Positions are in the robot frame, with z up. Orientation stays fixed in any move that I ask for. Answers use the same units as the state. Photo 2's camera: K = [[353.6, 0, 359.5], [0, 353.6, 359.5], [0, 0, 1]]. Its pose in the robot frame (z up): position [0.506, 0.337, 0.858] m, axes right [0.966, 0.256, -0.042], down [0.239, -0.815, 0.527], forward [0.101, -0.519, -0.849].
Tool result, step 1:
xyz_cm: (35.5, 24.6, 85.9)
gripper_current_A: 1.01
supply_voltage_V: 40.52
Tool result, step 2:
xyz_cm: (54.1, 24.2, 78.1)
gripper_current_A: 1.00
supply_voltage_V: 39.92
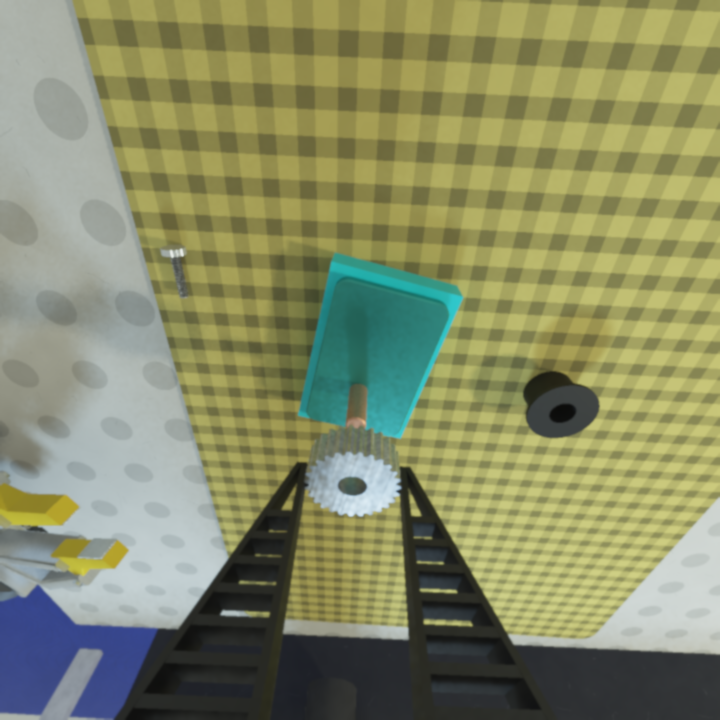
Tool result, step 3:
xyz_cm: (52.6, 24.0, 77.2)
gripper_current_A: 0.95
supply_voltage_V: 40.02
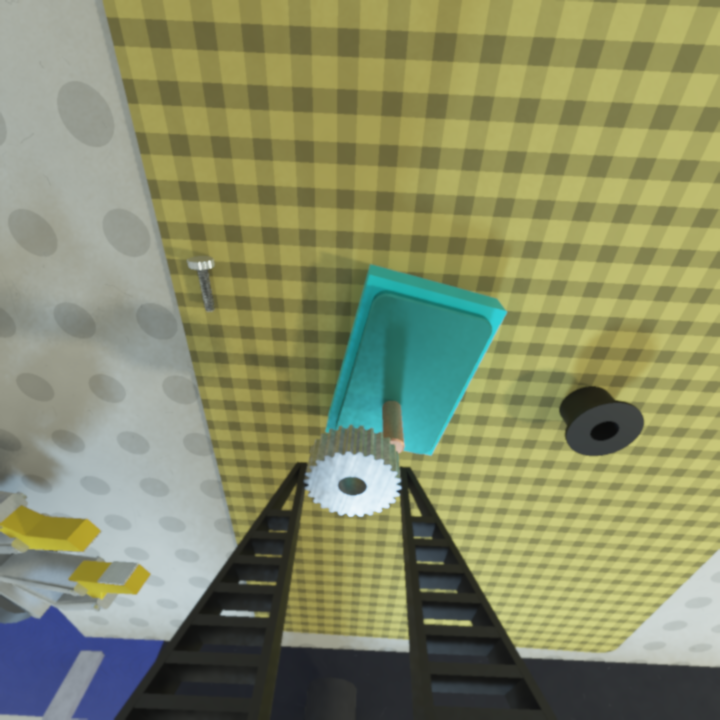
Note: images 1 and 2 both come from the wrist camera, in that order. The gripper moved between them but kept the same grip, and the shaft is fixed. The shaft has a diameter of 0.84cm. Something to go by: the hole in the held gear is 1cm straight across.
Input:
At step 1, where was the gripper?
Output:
(35.5, 24.6, 85.9)
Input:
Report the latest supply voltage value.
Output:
40.02 V
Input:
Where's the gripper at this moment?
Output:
(52.6, 24.0, 77.2)
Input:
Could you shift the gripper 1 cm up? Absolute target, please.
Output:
(52.6, 24.0, 78.2)
